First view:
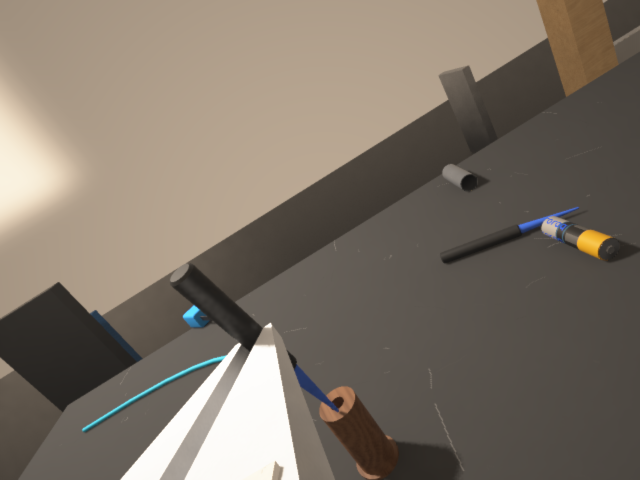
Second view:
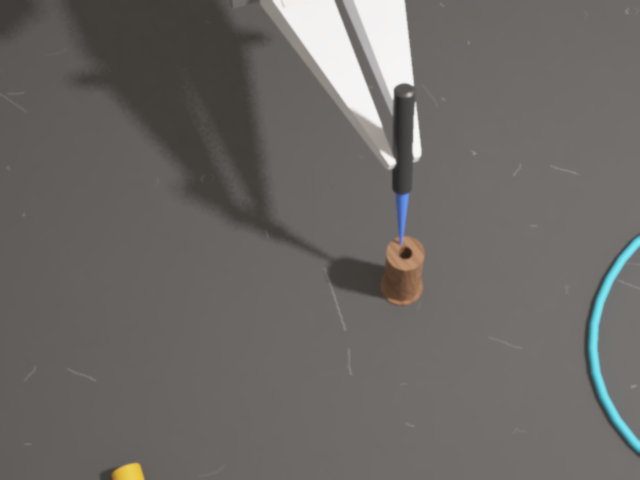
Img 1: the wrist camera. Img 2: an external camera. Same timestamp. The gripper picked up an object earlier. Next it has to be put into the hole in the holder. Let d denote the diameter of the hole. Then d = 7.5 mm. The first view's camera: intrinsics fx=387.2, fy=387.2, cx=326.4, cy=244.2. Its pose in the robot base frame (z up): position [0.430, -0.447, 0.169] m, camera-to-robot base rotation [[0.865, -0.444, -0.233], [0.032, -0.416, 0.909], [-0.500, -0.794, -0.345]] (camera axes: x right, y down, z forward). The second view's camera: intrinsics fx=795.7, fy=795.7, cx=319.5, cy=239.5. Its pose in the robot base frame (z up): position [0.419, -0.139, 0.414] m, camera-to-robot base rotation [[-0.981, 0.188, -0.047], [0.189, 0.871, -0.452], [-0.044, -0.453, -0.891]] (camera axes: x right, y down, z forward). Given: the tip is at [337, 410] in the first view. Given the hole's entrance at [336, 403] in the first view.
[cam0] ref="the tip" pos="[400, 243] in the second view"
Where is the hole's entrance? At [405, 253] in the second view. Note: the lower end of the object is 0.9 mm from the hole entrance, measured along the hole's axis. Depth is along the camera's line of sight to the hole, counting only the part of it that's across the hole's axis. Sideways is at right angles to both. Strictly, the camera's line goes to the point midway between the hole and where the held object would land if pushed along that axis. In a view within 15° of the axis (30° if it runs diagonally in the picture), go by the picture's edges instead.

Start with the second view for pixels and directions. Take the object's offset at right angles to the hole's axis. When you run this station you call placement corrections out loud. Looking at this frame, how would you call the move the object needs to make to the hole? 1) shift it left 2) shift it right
2

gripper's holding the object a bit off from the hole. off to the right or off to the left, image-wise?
to the left

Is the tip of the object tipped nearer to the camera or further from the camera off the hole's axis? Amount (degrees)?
13.0° nearer

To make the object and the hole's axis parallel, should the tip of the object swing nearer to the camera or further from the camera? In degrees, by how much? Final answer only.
13.0° further

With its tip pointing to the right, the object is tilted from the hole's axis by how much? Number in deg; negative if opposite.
3.1

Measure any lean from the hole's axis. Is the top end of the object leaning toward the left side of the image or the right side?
Left side

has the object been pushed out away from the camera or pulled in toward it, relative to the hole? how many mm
pushed out away from the camera, 5.0 mm

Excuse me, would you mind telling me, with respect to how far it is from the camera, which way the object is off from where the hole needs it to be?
Too far from the camera
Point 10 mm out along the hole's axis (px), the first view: [326, 389]
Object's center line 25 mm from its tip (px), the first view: [308, 385]
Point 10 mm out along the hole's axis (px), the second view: [406, 244]
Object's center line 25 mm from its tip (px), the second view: [401, 210]
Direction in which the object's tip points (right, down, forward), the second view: [0.06, 0.64, 0.76]
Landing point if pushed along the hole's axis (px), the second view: [400, 243]
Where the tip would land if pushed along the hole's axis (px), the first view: [338, 412]

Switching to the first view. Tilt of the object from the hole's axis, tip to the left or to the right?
Right

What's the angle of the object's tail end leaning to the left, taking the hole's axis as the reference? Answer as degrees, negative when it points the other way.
7.4
